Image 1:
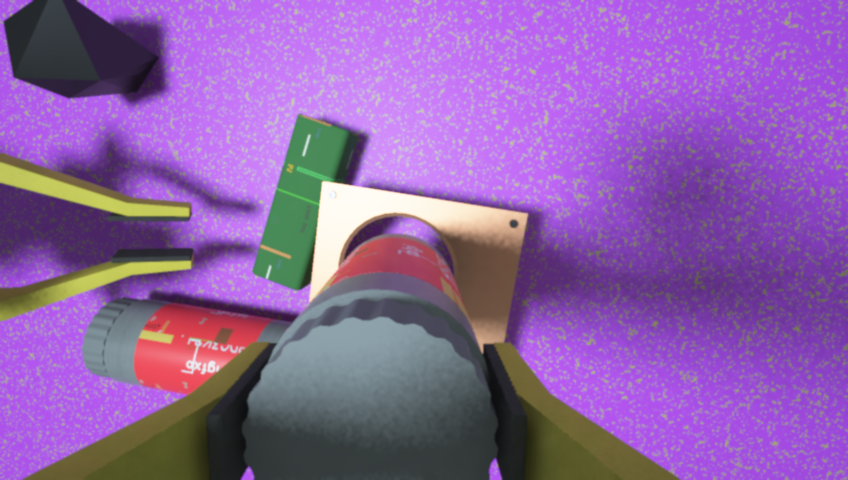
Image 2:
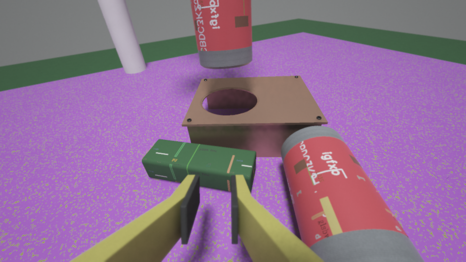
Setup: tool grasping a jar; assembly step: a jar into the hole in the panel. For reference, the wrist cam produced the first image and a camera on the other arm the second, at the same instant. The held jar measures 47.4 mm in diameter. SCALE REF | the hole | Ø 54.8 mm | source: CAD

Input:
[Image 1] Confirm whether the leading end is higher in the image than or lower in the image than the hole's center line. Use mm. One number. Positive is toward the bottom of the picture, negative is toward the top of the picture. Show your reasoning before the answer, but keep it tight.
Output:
Leading end at [396, 290], hole at [396, 272]
Gap along the axis ≈ 33.7 mm
Pushed straight in, it lands at [408, 272]
Its miss has a component of 0.6 px toward the top of the picture
Scale that way ≈ 2.03 px/mm
Offset = 0.6 / 2.03 = 0.3 mm
Answer: -0.3
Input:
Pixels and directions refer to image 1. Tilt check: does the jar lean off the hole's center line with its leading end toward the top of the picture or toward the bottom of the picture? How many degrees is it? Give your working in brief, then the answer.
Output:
Leading end at [396, 290]
50 mm back along its center line: [389, 331]
If it were straight, that would be at [366, 332]
The difference has a component of 1.1 px toward the top of the picture
At about 3.21 px/mm, that's 1.1 / 3.21 = 0.3 mm
Its back end leans asin(0.3 / 50) = 0° that way
Answer: 0°
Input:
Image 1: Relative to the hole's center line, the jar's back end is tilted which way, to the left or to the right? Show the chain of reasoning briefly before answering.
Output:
Leading end at [396, 290]
50 mm back along its center line: [389, 331]
If it were straight, that would be at [366, 332]
The difference has a component of 22.6 px to the right
At about 3.28 px/mm, that's 22.6 / 3.28 = 6.9 mm
Its back end leans asin(6.9 / 50) = 8° that way, so its leading end points to the left
Answer: right
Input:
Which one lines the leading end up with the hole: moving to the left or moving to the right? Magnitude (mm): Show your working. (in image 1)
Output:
Leading end at [396, 290], hole at [396, 272]
Gap along the axis ≈ 33.7 mm
Pushed straight in, it lands at [408, 272]
Its miss has a component of 11.6 px to the right
Scale that way ≈ 2.05 px/mm
Offset = 11.6 / 2.05 = 5.7 mm
Answer: left, 5.7 mm
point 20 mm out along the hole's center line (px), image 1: [388, 282]
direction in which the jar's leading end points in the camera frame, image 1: [-0.02, -0.14, 0.99]
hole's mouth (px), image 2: [229, 99]
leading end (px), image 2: [226, 63]
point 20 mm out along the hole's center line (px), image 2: [228, 80]
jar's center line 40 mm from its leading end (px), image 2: [221, 12]
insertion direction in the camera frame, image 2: [0.05, 0.79, 0.61]
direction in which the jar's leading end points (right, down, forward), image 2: [0.07, 0.87, 0.49]
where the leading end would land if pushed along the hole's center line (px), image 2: [228, 97]
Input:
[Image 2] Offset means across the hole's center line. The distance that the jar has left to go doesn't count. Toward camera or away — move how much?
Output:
5.6 mm toward the camera.
